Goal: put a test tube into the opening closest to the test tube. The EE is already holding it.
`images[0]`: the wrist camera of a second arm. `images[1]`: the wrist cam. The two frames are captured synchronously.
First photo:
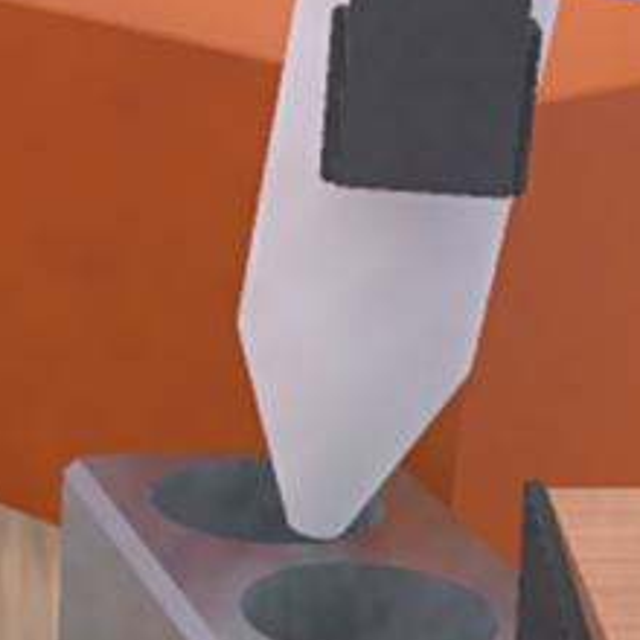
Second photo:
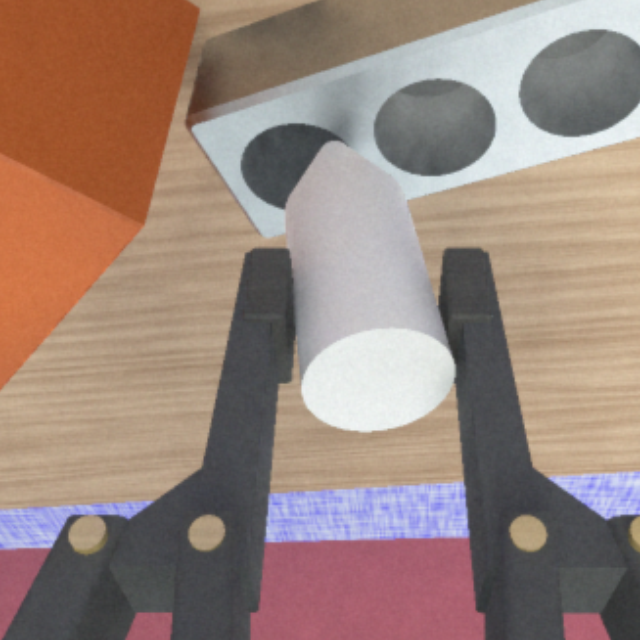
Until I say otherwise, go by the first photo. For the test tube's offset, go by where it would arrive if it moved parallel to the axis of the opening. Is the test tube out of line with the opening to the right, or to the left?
right

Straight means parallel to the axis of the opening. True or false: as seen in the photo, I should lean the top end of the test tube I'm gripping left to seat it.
True

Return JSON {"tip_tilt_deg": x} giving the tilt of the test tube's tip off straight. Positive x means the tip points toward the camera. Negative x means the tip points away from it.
{"tip_tilt_deg": -7.9}

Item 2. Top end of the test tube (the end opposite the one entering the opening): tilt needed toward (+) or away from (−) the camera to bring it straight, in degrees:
-7.9°

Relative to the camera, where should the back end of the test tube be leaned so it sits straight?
Away from the camera

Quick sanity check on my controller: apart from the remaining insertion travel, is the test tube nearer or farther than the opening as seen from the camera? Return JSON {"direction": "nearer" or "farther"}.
{"direction": "nearer"}

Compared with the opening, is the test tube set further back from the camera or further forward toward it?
Further forward

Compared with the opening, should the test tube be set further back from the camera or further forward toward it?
Further back
